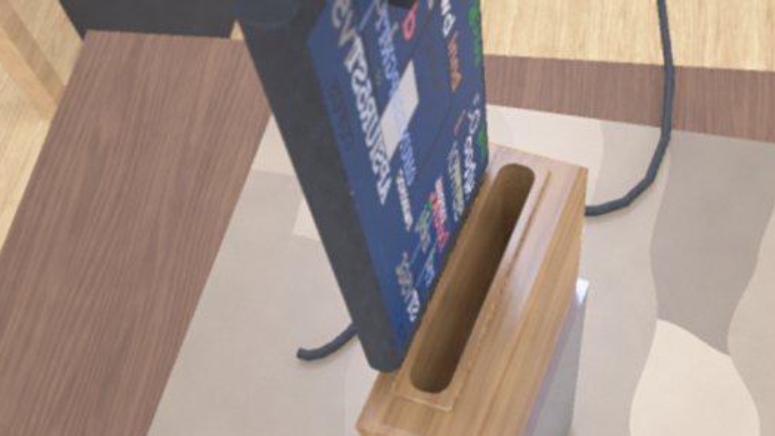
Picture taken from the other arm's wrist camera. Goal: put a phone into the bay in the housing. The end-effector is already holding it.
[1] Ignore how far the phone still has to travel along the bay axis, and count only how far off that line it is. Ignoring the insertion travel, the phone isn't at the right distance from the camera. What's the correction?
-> Bring it closer to the camera.
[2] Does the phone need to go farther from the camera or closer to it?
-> Closer to the camera, by 5.9 mm.
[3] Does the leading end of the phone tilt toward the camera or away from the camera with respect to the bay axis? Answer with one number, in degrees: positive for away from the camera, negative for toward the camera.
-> +1
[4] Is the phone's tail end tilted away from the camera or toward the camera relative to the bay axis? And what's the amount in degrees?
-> 1° toward
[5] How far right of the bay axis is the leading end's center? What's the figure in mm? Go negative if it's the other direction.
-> -10.3
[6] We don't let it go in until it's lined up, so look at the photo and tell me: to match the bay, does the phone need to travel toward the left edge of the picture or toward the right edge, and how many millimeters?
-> Toward the right edge, 10.3 mm
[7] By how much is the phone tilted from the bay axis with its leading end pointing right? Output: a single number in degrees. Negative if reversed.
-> 0
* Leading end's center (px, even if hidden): (431, 256)
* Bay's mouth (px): (475, 271)
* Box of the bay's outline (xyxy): [412, 164, 533, 392]
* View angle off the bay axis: 34°
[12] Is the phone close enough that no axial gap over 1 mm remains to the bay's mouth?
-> Yes
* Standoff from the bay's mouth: 0.7 mm
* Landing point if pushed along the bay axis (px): (431, 257)
